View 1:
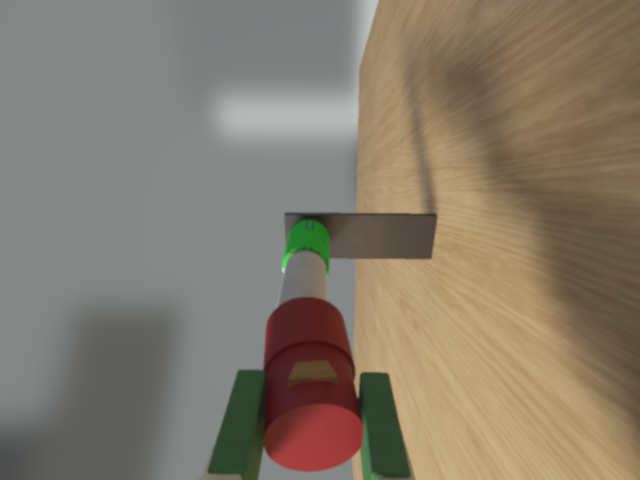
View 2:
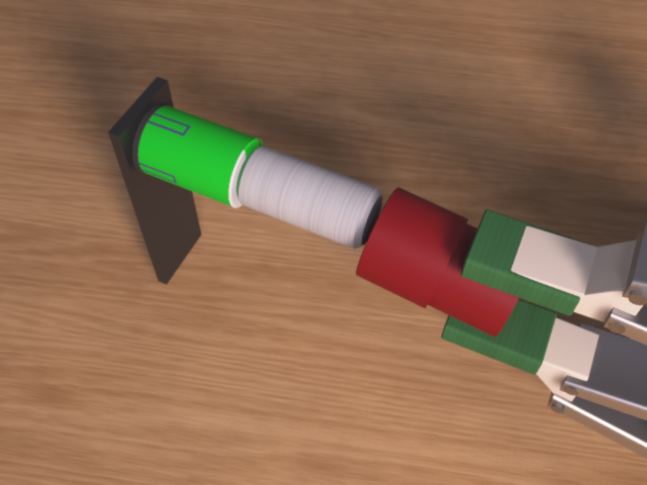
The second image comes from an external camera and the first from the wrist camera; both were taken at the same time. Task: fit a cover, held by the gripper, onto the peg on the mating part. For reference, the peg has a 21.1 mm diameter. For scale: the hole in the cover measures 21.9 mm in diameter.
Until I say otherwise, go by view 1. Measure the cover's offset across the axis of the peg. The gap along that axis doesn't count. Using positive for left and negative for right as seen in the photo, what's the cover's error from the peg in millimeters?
-2.5 mm
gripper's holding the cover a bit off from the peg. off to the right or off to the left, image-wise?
to the right
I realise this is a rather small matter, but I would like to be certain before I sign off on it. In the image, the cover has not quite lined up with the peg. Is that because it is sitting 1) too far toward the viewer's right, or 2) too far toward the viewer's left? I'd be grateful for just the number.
1
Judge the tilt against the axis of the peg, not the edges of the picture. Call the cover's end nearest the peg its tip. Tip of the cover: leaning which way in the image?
Left
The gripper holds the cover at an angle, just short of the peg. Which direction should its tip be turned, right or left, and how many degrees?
Right, 6 degrees
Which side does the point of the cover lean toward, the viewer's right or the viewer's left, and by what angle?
The viewer's left, 6°
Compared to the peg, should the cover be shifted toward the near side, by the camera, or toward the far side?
Toward the near side, 1.3 mm.
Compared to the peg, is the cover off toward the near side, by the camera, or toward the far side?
Toward the far side, 1.3 mm.
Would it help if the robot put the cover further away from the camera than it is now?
No
